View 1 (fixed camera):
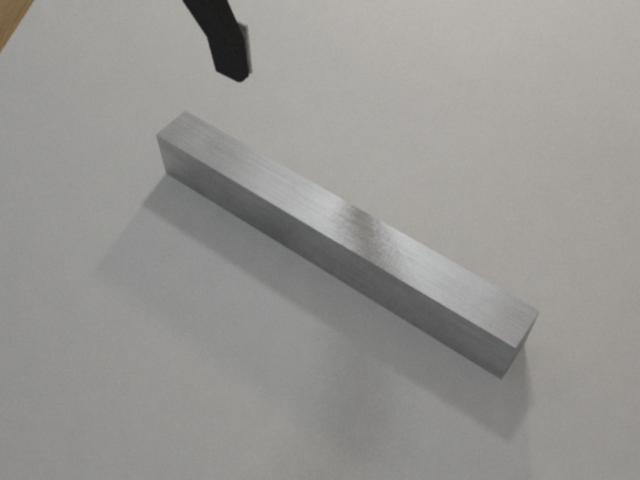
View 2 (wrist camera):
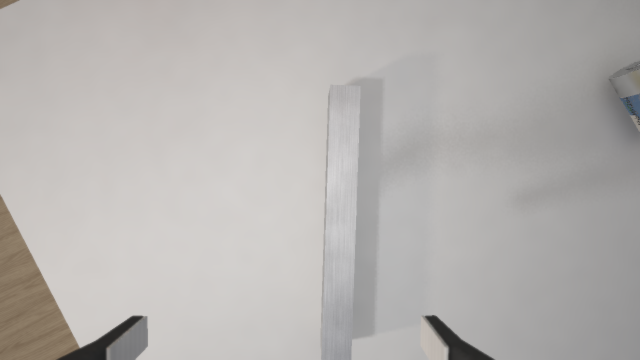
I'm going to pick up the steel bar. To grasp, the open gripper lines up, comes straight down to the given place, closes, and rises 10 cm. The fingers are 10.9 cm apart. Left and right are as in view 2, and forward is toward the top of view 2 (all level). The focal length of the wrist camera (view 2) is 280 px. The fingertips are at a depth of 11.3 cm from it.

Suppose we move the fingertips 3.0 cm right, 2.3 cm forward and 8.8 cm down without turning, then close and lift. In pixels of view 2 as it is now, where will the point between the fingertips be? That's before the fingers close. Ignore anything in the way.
[339, 229]

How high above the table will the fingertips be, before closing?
3.5 cm

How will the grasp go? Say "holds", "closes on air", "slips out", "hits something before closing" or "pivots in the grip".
closes on air

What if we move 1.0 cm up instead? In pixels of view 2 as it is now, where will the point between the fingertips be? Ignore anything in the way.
[283, 346]
